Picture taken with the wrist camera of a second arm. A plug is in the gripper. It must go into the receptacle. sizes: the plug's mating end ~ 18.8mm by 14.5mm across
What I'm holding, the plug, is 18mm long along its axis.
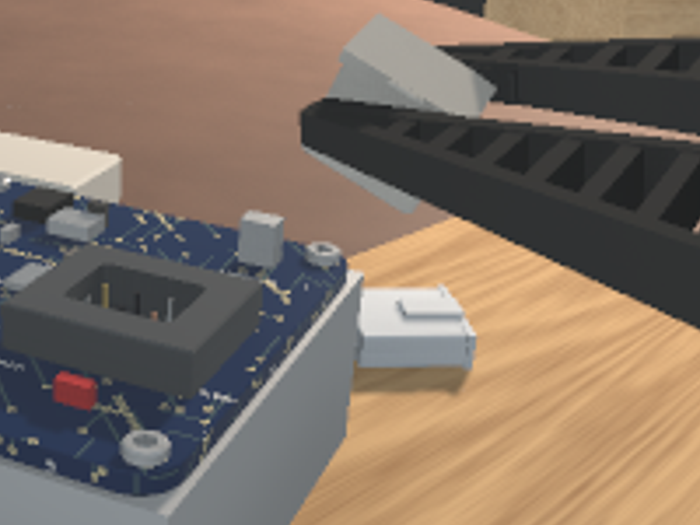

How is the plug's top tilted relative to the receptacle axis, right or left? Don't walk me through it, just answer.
Right
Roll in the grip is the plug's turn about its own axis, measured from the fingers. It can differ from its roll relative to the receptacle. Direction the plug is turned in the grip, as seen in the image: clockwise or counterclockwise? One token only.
counterclockwise
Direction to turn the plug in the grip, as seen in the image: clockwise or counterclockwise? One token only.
clockwise
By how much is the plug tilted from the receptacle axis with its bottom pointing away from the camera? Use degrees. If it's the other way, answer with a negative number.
+18
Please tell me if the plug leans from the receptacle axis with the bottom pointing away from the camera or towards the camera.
Away
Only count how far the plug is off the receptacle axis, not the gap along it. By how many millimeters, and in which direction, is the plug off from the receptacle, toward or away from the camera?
9 mm toward the camera
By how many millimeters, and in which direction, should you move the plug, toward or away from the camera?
9 mm away from the camera
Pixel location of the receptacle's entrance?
[135, 291]
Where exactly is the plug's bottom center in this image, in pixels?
[369, 161]
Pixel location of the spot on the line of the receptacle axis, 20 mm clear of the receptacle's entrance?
[139, 175]
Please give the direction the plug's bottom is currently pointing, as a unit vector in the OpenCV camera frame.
[-0.40, 0.72, 0.57]
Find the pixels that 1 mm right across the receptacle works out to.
6.1
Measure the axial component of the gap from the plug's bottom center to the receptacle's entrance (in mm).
28
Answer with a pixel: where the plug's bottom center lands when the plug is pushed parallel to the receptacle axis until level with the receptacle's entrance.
[351, 331]
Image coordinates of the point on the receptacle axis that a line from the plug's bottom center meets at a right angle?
[141, 126]
